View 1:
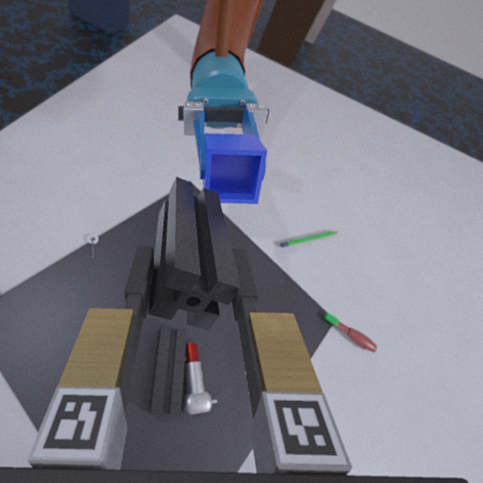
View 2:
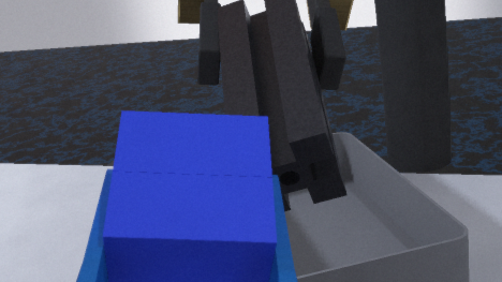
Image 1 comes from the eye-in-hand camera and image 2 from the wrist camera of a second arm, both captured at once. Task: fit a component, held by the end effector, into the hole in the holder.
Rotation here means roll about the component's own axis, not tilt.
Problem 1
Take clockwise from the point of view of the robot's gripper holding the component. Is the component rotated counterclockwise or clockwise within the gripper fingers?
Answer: Clockwise

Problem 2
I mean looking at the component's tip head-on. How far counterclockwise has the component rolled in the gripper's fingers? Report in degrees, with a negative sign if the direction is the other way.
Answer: 23
